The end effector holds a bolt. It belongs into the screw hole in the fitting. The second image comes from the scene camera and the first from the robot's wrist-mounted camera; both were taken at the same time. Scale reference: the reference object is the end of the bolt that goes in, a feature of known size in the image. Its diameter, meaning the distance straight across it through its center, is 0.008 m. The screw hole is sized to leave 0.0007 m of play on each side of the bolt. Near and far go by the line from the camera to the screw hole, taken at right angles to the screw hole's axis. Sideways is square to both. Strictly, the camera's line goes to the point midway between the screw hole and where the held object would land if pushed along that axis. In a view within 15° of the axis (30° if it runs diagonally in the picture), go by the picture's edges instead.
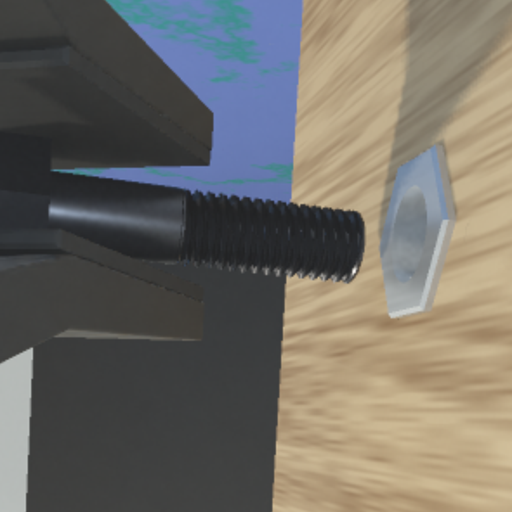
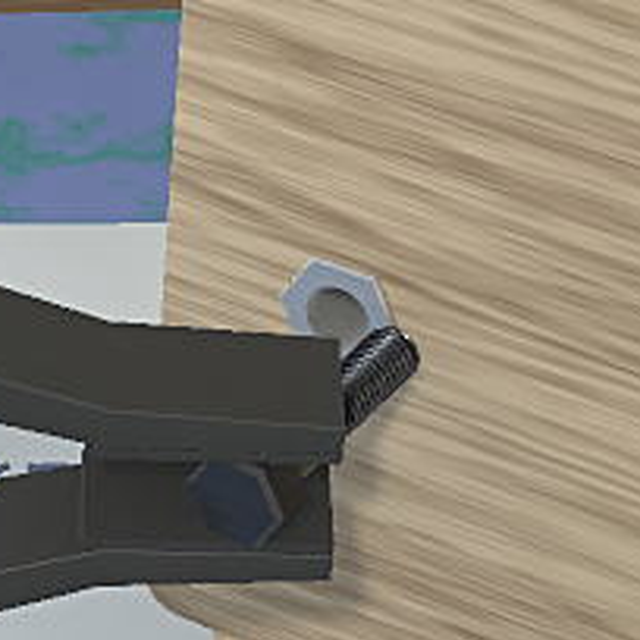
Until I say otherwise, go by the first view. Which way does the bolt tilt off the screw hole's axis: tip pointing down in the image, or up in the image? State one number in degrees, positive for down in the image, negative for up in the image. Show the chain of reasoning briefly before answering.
Tip at [353, 247]
30 mm back along its center line: [73, 213]
If it were straight, that would be at [72, 219]
The difference has a component of 5.8 px up in the image
At about 10.15 px/mm, that's 5.8 / 10.15 = 0.6 mm
Its back end leans asin(0.6 / 30) = 1° that way, so its tip points down in the image
So: +1
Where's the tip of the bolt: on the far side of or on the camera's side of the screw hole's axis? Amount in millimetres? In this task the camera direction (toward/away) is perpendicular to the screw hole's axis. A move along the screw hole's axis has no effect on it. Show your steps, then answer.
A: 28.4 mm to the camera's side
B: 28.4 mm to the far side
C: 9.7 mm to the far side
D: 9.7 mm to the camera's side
The first view: tip at [353, 247], screw hole at [408, 234]
The second view: tip at [394, 350], screw hole at [337, 318]
Let g be the gap along the axis, d the offset away from the first view's camera, and s the offset downward in the first view
s ≈ 1.9 mm
In the first view it looks 5.7 mm out along the axis: 0.94 g + 0.35 d = 5.7
In the second view it looks 8.2 mm across the axis (down is positive): 0.92 d - 0.39 s = 8.2
Solving: g = 2.4 mm, d = 9.7 mm
So: C
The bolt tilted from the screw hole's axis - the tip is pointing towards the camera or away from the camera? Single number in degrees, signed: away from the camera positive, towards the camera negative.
+1
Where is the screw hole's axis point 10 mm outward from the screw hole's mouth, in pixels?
[312, 224]
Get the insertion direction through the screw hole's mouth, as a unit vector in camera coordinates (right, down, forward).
[0.97, 0.04, 0.24]
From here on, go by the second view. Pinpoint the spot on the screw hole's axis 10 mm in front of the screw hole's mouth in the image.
[299, 354]
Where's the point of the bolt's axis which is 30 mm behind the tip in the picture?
[272, 465]
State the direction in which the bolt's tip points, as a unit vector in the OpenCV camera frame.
[0.62, -0.55, 0.55]
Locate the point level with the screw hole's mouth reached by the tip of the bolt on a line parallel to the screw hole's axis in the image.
[404, 341]
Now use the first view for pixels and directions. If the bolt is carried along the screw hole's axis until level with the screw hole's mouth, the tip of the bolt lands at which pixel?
[375, 250]
